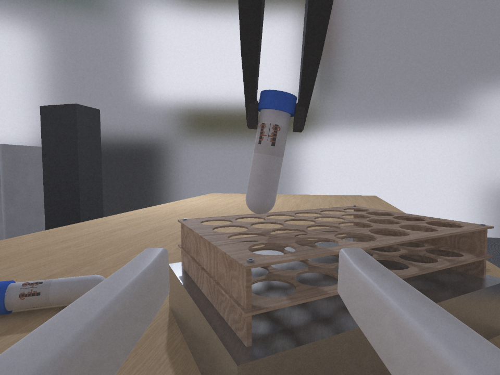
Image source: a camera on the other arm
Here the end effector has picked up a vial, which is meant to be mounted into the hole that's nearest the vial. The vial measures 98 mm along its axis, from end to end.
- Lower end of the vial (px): [257, 213]
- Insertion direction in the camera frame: [0.01, 1.00, 0.06]
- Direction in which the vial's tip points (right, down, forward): [-0.17, 0.98, 0.05]
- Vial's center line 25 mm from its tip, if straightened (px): [257, 183]
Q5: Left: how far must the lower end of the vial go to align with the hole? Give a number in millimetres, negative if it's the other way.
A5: -7.8
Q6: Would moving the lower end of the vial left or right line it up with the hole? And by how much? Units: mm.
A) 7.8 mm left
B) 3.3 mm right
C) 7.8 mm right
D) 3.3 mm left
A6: C
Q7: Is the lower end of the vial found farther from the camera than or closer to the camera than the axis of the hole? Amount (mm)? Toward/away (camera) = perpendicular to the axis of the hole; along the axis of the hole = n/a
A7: Unclear from this view: somewhere between 17.0 mm closer and 2.0 mm farther. I'd look again from closer, or from another side.
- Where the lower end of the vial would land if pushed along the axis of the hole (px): [258, 226]
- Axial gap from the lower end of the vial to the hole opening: 10.8 mm
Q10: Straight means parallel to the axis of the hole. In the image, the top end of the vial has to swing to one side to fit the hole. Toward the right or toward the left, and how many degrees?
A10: Toward the left, 10°
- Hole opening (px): [267, 225]
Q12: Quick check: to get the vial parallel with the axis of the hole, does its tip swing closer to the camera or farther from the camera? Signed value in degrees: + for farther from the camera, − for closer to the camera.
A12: +1
